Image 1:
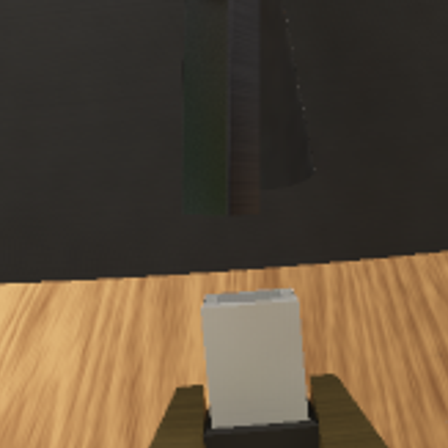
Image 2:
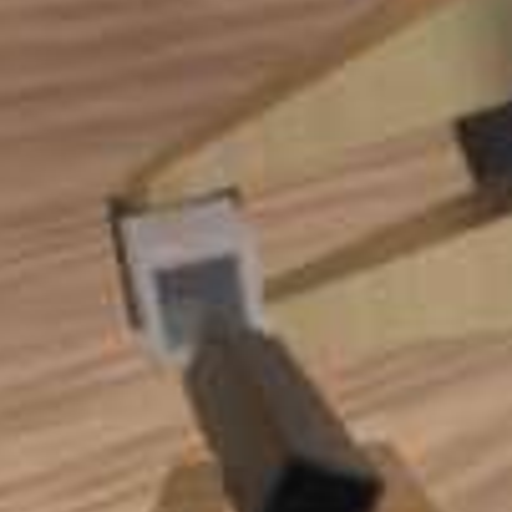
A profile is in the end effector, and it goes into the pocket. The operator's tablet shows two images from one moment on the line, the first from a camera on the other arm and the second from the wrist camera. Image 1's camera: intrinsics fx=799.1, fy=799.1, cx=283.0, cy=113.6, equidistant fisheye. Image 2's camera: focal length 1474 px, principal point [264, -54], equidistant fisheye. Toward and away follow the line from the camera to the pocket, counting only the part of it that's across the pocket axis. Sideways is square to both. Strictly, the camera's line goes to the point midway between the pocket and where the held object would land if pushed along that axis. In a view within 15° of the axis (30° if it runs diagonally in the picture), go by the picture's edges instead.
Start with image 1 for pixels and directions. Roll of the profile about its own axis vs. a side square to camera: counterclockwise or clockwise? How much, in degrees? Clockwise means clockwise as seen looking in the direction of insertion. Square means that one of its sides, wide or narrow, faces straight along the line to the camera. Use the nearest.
34.6° clockwise

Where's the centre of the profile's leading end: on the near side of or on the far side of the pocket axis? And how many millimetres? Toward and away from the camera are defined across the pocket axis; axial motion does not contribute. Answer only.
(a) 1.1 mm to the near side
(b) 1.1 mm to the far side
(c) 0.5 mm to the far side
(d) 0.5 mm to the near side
a

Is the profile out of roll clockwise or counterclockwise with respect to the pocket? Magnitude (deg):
33.2° clockwise

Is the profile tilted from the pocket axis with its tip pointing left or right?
left
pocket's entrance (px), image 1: [249, 296]
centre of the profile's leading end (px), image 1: [221, 214]
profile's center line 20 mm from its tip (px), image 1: [221, 98]
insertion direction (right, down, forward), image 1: [0.08, 0.99, -0.10]
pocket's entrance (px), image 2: [202, 302]
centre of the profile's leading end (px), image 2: [231, 360]
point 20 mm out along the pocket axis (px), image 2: [222, 349]
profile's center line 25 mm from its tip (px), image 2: [262, 418]
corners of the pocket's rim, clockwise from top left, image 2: [151, 269], [237, 252], [252, 333], [167, 350]
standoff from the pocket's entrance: 14.7 mm
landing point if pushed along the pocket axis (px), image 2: [215, 325]
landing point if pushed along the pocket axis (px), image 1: [228, 298]
